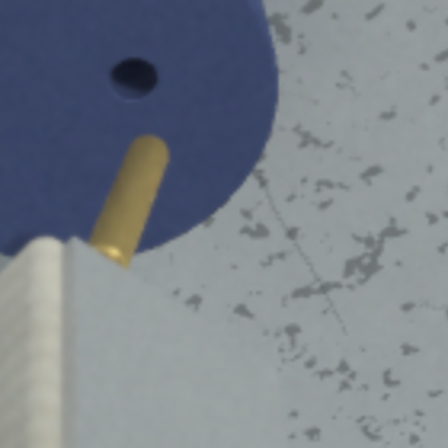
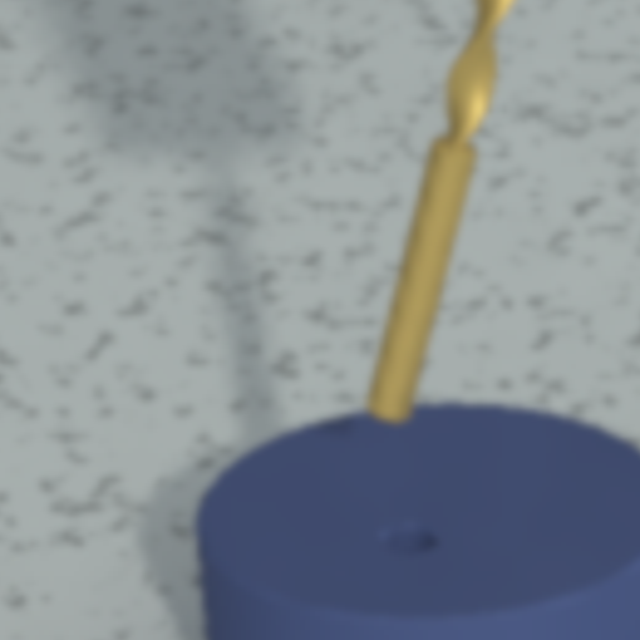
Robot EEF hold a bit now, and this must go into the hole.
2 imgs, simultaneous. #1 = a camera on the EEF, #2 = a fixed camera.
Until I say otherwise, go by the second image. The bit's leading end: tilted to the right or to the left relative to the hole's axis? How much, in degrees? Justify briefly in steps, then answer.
Leading end at (387, 413)
30 mm back along its center line: (476, 61)
If it were straight, that would be at (364, 52)
The difference has a component of 111.7 px to the right
At about 13.12 px/mm, that's 111.7 / 13.12 = 8.5 mm
Its rear end leans asin(8.5 / 30) = 16° that way, so its leading end points to the left
Final answer: Left, 16°
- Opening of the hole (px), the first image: (133, 80)
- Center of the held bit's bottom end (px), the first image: (148, 152)
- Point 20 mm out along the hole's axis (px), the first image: (145, 202)
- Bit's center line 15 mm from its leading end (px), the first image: (120, 223)
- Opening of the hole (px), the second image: (408, 539)
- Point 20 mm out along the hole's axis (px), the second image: (394, 312)
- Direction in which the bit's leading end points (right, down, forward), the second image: [-0.28, 0.81, 0.52]
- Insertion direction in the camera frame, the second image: [0.00, 0.81, 0.58]
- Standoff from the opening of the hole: 11.3 mm
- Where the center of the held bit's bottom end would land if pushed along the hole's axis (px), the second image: (395, 539)
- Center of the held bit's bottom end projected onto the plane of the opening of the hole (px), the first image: (141, 86)
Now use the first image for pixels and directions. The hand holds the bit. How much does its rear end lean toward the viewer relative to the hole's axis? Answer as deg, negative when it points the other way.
12
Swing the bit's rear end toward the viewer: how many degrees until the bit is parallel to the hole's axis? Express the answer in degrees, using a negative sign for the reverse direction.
-12
